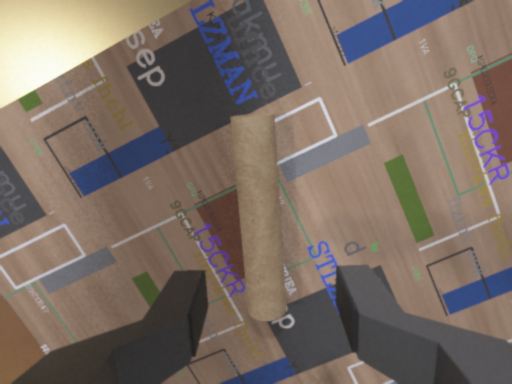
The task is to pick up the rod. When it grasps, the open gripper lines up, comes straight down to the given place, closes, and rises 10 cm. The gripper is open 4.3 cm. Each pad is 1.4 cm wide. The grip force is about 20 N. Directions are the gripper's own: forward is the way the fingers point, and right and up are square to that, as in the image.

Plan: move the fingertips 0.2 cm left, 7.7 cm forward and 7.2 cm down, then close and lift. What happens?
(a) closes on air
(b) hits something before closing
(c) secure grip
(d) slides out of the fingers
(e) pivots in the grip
a
